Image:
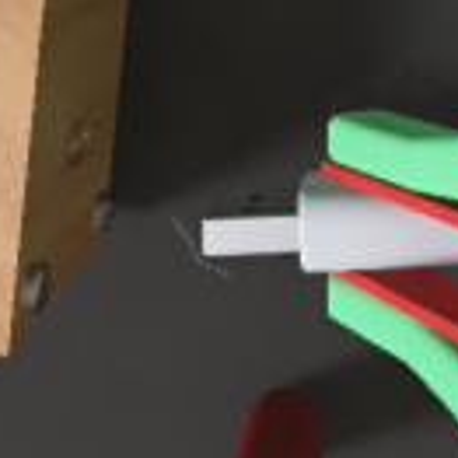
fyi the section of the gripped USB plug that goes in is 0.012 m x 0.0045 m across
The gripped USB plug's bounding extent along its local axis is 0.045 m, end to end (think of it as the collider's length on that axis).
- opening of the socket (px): [81, 139]
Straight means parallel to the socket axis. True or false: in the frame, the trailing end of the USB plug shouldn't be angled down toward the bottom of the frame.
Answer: False
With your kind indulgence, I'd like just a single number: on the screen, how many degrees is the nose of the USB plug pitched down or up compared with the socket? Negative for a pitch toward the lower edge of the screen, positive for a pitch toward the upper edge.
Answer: -8.8°
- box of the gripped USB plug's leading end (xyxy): [201, 193, 218, 256]
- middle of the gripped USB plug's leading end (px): [210, 223]
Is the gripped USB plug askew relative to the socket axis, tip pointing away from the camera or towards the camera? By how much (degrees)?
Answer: 3.0° away
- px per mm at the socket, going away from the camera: 1.9
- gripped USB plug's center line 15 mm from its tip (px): [327, 218]
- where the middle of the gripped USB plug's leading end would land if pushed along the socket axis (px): [72, 208]
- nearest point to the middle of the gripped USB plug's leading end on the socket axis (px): [218, 154]
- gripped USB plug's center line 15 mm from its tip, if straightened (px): [327, 237]
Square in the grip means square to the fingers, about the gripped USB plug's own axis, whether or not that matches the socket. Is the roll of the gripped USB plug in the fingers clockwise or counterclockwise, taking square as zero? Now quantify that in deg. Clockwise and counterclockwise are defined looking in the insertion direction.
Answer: 0.0°
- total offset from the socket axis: 9 mm
